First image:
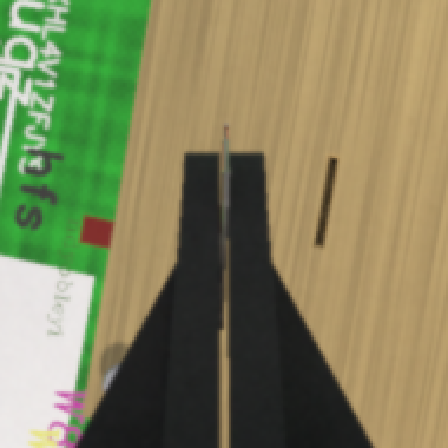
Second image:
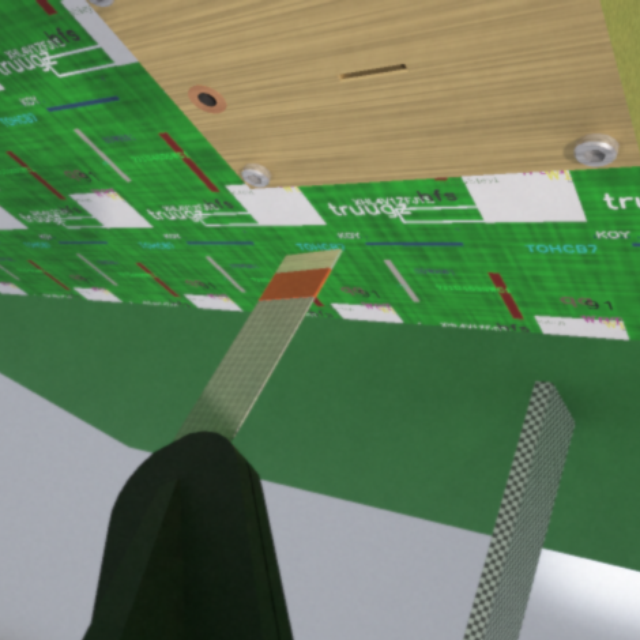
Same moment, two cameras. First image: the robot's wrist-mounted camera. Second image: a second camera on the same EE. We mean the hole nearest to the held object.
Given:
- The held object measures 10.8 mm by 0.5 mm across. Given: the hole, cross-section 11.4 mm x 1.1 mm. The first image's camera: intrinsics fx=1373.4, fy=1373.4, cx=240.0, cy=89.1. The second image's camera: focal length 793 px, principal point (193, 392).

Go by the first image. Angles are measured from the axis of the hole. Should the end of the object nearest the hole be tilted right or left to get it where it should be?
right
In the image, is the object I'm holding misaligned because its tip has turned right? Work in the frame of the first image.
No
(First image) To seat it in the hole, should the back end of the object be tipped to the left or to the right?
left
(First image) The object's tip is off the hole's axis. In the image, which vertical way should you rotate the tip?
Down
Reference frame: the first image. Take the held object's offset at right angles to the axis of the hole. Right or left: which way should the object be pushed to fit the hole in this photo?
It should be pushed to the right.
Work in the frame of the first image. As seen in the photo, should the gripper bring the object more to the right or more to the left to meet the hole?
It should bring it more to the right.
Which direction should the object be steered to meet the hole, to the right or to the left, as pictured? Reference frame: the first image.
It should be steered to the right.
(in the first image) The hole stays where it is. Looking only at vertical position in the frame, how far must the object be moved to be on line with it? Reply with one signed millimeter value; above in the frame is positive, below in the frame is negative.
-5 mm
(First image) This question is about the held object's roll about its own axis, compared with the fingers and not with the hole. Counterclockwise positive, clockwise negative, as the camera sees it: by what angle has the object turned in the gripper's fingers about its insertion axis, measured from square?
-2°
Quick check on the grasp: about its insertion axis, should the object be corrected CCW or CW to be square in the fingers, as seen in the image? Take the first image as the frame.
CCW
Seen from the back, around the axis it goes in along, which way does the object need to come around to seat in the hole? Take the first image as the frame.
Clockwise
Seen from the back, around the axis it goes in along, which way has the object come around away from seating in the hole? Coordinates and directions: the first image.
Counterclockwise
